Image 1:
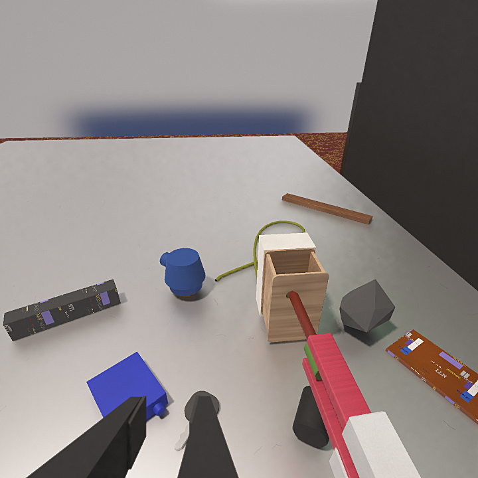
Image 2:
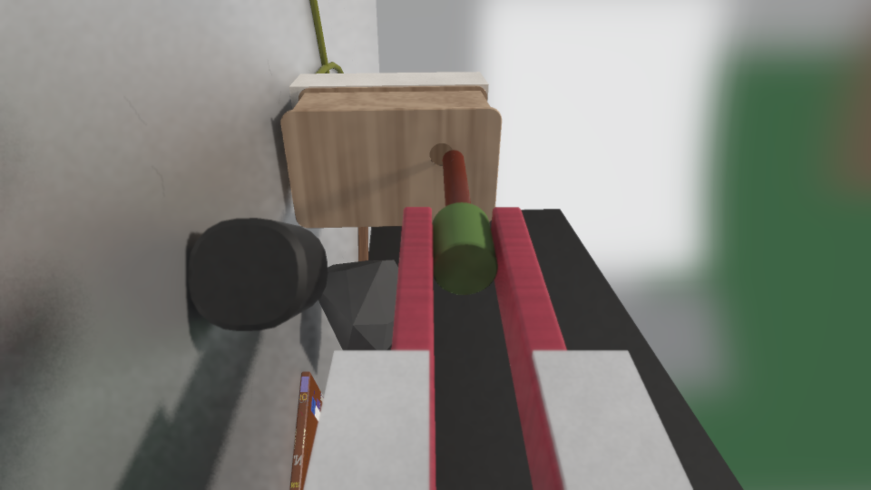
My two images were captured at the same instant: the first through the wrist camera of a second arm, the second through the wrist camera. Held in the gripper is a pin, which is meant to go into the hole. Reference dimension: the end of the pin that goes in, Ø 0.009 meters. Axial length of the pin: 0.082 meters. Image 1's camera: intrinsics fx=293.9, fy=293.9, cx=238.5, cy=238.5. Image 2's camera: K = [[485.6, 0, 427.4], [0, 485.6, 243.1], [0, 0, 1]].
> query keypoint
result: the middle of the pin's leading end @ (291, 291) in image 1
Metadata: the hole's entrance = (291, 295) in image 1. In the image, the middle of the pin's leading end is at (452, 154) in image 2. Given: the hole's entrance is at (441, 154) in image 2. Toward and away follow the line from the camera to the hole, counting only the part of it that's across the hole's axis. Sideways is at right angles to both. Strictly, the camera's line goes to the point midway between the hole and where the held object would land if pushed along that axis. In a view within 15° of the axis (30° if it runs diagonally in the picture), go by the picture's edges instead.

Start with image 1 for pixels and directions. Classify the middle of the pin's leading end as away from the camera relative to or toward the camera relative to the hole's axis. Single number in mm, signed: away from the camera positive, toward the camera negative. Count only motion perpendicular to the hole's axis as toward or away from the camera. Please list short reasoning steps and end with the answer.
Image 1: tip at (291, 291), hole at (291, 295)
Image 2: tip at (452, 154), hole at (441, 154)
Let g be the gap along the axis, d the offset away from image 1's camera, and s the offset to the right in image 1
s ≈ 1.7 mm
In image 1 it looks -2.9 mm out along the axis: 0.71 g + 0.7 d = -2.9
In image 2 it looks 4.6 mm across the axis (right is positive): -0.99 d + 0.15 s = 4.6
Solving: g = 0.2 mm, d = -4.4 mm
So: -4.4
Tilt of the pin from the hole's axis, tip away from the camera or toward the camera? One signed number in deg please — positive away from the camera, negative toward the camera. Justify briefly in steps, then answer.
If it were straight, the pin would be seen about 45° from end-on
It's seen about 49° from end-on
Its back end leans 49 - 45 = 4° away from the camera, so its tip points toward the camera
So: -4
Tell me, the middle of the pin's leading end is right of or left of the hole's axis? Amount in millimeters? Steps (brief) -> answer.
Tip at (291, 291), hole at (291, 295)
Gap along the axis ≈ 0.2 mm
Pushed straight in, it lands at (291, 291)
Its miss has a component of 1.9 px right
Scale that way ≈ 1.07 px/mm
Offset = 1.9 / 1.07 = 1.8 mm
So: Right, 1.8 mm
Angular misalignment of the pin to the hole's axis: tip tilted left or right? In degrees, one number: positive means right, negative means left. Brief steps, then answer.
Tip at (291, 291)
30 mm back along its center line: (302, 316)
If it were straight, that would be at (301, 315)
The difference has a component of 1.2 px right
At about 1.18 px/mm, that's 1.2 / 1.18 = 1.0 mm
Its back end leans asin(1.0 / 30) = 2° that way, so its tip points left
So: -2
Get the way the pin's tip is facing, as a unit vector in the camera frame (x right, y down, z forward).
[-0.16, -0.56, 0.81]
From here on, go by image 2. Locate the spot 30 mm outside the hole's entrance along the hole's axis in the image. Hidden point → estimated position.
(447, 182)
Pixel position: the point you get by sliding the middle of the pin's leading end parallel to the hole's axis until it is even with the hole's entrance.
(452, 154)
